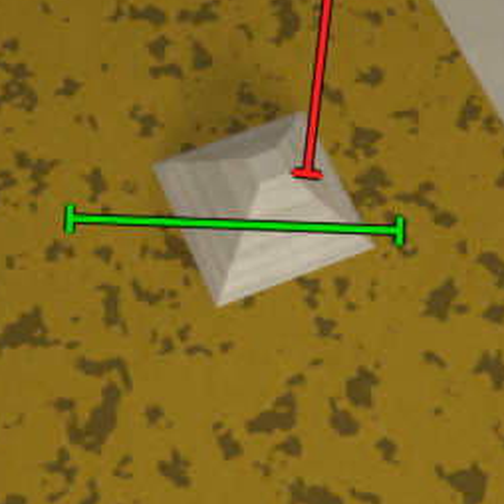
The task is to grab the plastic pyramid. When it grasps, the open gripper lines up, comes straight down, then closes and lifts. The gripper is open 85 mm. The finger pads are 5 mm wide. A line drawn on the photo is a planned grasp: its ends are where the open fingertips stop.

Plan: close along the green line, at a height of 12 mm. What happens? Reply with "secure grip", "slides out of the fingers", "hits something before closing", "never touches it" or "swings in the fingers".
slides out of the fingers
